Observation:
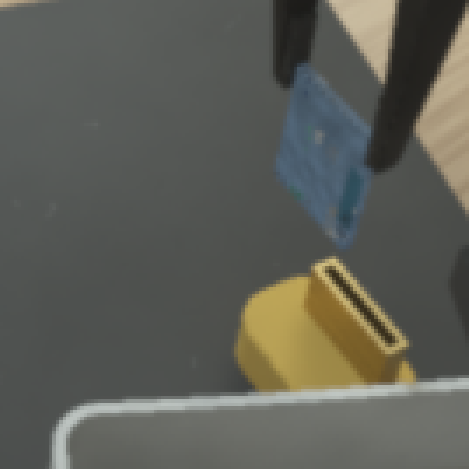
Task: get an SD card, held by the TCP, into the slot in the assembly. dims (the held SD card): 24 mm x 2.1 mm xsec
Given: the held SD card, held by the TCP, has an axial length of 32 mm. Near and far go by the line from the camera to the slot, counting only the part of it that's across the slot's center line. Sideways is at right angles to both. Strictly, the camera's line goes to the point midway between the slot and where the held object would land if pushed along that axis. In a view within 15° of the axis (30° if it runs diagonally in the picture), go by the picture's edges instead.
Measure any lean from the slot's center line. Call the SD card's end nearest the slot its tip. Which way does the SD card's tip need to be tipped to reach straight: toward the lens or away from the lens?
Toward the lens, by 3°.
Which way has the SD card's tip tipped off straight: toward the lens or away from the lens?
Away from the lens, by 3°.
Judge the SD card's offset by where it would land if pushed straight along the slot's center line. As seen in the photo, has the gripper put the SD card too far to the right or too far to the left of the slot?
It has put it too far to the left.
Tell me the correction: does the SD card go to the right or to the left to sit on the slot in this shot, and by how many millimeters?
To the right, 15.2 millimeters
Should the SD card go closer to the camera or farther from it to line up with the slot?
Closer
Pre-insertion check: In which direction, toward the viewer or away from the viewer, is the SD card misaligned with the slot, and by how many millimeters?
Away from the viewer, 1.5 mm
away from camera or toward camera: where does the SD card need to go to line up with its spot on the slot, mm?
toward camera, 1.5 mm
